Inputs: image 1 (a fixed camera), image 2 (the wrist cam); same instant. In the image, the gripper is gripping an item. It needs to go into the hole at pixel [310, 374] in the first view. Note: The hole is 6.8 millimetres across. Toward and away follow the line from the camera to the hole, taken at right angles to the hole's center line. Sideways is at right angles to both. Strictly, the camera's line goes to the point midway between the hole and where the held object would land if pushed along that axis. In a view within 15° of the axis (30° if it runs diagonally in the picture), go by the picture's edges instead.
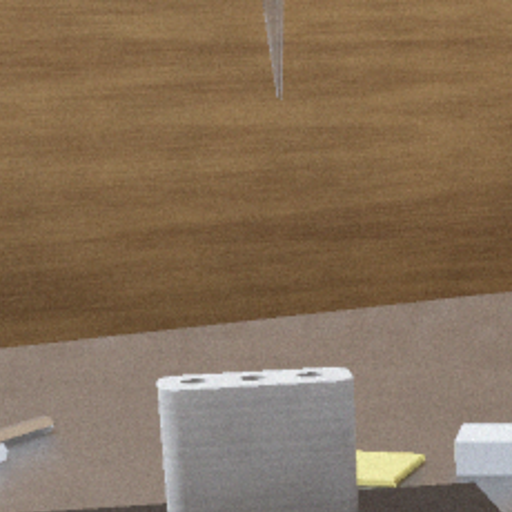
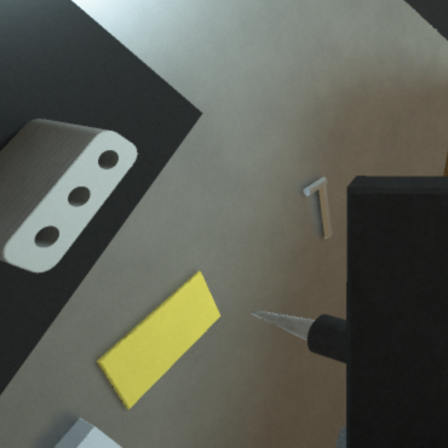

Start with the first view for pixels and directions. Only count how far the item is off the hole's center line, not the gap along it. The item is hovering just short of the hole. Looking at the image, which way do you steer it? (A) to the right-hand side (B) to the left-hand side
A
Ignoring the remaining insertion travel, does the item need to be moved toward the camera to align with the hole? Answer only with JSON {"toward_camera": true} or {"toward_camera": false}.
{"toward_camera": true}
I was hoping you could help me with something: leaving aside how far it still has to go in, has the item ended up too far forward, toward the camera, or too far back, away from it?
back
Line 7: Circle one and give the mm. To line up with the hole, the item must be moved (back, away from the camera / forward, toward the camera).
Forward, toward the camera, 30.4 mm
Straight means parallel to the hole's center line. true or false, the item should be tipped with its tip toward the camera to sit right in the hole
true
